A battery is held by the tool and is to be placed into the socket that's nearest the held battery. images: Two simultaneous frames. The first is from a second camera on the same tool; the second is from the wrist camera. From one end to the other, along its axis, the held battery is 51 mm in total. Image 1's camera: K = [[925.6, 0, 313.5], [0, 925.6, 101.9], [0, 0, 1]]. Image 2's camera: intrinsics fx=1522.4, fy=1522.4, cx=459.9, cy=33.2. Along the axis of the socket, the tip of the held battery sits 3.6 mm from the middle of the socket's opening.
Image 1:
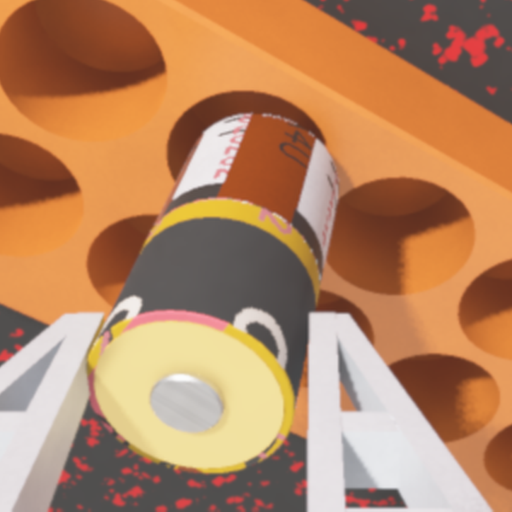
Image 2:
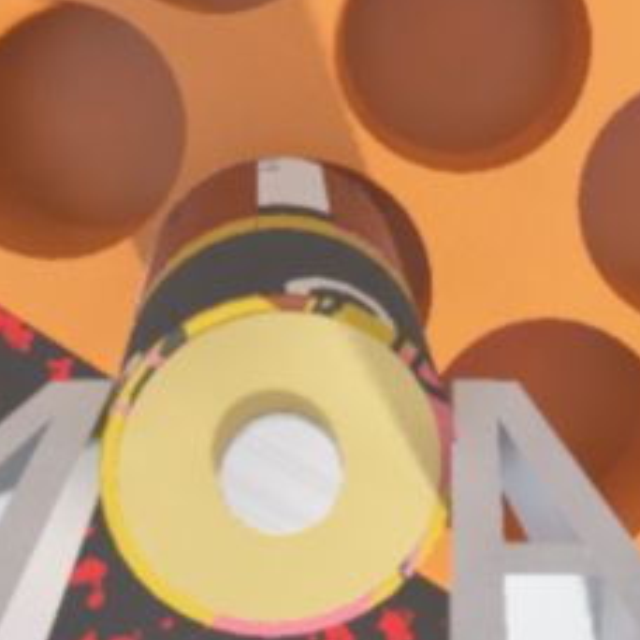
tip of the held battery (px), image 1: (262, 181)
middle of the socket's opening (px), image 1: (247, 159)
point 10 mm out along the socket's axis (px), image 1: (242, 196)
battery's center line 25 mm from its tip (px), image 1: (231, 271)
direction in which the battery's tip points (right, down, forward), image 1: [0.13, -0.45, 0.88]
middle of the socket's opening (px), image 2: (302, 289)
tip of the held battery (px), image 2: (273, 278)
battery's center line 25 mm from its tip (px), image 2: (276, 356)
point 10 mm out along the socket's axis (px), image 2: (295, 307)
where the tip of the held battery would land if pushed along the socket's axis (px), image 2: (277, 272)
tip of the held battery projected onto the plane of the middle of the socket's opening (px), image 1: (264, 168)
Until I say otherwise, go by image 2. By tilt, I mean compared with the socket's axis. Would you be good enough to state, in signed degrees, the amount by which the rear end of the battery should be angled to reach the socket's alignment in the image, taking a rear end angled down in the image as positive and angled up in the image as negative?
-6°
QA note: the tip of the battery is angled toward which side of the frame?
Left
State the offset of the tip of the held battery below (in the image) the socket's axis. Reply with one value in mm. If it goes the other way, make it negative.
-2
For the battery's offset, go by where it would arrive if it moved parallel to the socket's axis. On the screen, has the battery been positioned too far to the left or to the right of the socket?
It has been positioned too far to the left.
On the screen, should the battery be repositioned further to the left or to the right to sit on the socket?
It should be repositioned further to the right.
